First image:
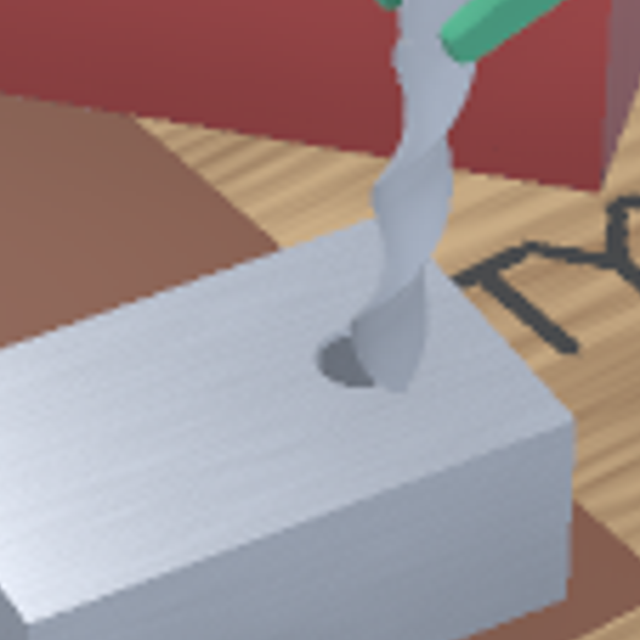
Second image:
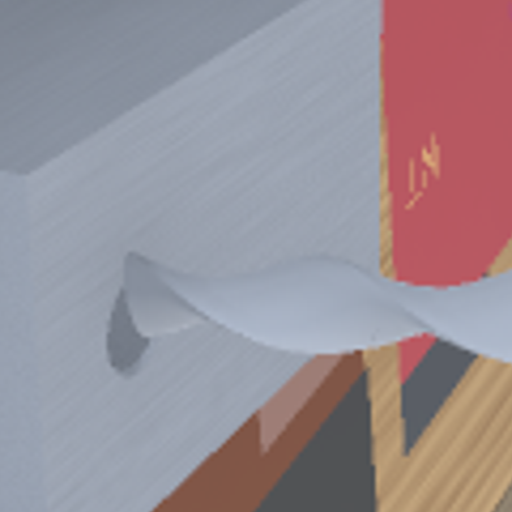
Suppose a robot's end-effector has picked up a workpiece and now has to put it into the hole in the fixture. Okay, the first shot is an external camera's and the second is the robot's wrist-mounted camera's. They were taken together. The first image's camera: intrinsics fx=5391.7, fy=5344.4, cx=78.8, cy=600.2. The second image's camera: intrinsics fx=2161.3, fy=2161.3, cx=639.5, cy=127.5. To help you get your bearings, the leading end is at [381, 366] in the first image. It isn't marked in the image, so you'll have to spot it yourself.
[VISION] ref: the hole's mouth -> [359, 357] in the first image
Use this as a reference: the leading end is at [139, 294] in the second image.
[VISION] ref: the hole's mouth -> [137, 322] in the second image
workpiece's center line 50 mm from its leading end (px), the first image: [428, 94]
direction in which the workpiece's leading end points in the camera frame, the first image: [-0.07, 0.62, 0.78]
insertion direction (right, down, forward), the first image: [0.03, 0.72, 0.69]
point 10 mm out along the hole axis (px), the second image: [223, 340]
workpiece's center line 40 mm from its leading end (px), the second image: [495, 313]
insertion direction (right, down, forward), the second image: [-0.95, -0.16, 0.28]
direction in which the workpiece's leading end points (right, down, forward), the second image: [-0.94, -0.02, 0.35]
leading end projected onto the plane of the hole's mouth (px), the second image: [130, 292]
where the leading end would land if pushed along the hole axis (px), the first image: [381, 372]
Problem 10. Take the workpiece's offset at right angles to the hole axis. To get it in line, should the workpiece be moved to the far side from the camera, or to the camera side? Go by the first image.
To the far side from the camera, 2.9 mm.
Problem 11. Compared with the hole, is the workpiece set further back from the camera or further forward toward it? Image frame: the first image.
Further forward
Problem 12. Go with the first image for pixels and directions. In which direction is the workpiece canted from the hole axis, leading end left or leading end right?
left
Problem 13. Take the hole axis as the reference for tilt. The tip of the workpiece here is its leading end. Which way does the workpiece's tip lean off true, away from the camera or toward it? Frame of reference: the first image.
Away
